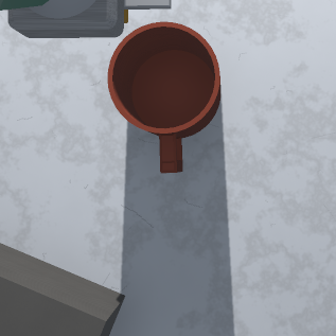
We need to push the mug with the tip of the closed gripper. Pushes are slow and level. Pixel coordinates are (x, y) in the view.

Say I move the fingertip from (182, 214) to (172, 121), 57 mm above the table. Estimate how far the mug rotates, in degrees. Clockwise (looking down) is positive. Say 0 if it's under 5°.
0

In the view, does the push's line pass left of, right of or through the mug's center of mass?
Through it

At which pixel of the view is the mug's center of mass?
(170, 94)
